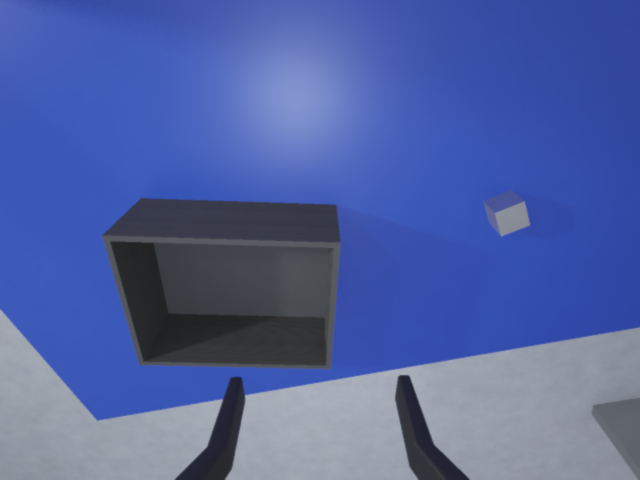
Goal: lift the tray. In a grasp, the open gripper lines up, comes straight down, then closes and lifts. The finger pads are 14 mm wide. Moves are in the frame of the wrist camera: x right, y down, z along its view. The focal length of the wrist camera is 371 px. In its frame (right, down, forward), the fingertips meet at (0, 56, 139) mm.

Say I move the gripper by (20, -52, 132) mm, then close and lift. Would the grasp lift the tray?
Yes

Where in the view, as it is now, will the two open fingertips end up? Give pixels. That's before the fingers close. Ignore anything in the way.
(308, 245) and (386, 244)
